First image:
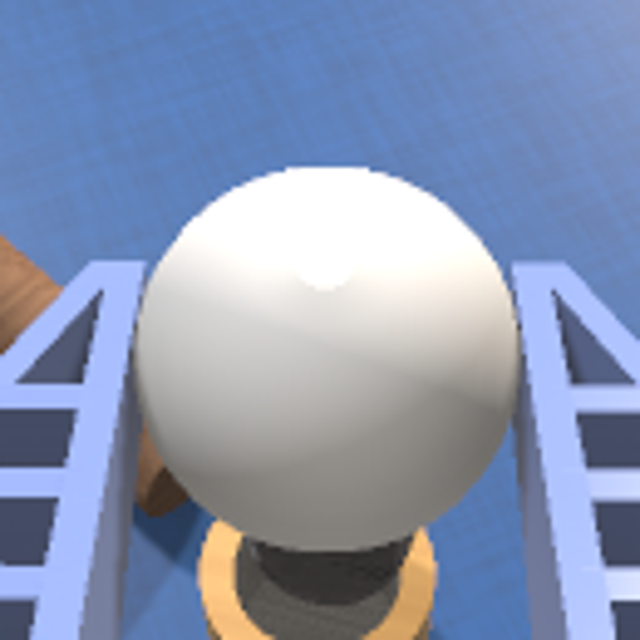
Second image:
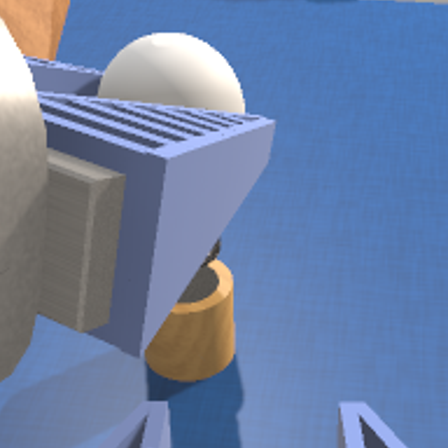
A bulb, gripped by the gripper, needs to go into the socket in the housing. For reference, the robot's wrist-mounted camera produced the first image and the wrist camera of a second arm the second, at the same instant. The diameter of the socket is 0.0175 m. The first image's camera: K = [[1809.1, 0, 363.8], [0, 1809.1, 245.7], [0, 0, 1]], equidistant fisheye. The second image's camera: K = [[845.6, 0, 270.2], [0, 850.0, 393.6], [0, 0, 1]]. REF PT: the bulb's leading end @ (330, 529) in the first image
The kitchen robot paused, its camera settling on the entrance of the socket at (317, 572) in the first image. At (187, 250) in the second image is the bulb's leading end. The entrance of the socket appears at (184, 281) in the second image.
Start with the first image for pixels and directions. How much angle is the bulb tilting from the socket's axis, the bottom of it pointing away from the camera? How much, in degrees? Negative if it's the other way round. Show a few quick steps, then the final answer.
If it were straight, the bulb would be seen about 25° from end-on
It's seen about 22° from end-on
Its upper end leans 25 - 22 = 3° toward the camera, so its bottom points away from the camera
Answer: 3
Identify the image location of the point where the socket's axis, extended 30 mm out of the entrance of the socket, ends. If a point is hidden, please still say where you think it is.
(314, 435)
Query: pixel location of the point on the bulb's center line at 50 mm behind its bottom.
(325, 273)
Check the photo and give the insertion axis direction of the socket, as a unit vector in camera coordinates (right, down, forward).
[-0.01, 0.56, 0.83]
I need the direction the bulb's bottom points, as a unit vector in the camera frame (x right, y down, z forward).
[-0.01, 0.52, 0.86]
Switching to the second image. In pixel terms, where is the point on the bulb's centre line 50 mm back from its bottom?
(164, 49)
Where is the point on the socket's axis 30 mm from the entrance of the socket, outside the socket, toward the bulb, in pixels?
(176, 175)
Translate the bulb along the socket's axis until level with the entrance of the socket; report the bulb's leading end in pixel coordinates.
(189, 283)
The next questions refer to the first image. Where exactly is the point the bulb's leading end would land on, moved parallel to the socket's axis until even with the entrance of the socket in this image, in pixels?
(330, 570)
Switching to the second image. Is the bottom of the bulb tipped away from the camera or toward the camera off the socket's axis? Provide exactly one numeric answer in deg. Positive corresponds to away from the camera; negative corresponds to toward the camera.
2
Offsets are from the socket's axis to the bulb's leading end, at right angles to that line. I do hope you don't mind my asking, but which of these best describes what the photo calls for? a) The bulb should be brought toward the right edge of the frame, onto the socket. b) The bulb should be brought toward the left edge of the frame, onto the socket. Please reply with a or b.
b
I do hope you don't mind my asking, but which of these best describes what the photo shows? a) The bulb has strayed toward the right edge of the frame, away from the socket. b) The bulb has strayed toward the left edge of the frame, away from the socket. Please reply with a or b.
a
